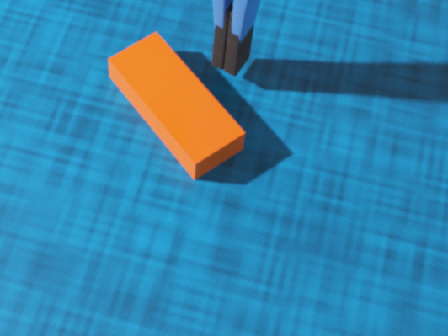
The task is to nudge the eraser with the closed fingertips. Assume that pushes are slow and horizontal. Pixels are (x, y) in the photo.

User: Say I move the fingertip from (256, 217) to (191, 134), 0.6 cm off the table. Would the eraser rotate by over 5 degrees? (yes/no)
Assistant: no
